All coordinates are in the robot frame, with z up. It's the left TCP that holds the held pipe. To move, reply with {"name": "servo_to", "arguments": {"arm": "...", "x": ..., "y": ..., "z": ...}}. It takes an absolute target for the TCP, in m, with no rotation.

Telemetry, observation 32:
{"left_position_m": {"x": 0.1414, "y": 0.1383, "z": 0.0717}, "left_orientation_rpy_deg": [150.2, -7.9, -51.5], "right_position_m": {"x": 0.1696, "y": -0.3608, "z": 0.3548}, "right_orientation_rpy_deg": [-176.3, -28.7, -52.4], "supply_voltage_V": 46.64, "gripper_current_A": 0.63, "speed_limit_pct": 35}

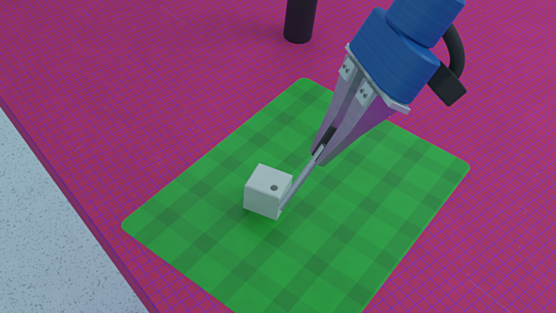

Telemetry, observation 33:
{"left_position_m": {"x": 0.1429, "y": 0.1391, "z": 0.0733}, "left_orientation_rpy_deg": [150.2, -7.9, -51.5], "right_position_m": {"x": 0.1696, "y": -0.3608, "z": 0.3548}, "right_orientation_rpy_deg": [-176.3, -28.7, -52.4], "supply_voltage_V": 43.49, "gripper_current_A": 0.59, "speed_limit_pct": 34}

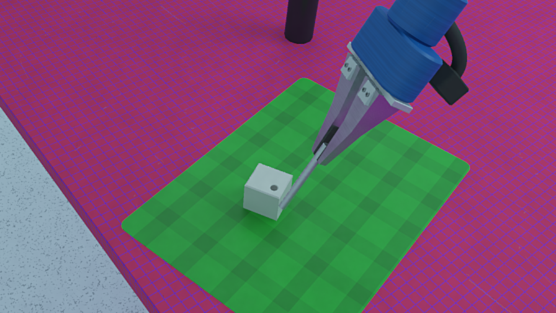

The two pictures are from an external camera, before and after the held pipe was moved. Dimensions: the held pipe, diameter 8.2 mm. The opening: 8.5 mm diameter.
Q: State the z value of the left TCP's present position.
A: 0.0733 m
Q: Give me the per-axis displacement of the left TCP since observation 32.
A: {"x": 0.0015, "y": 0.0008, "z": 0.0016}
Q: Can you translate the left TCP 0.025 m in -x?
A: {"name": "servo_to", "arguments": {"arm": "left", "x": 0.1179, "y": 0.1391, "z": 0.0733}}
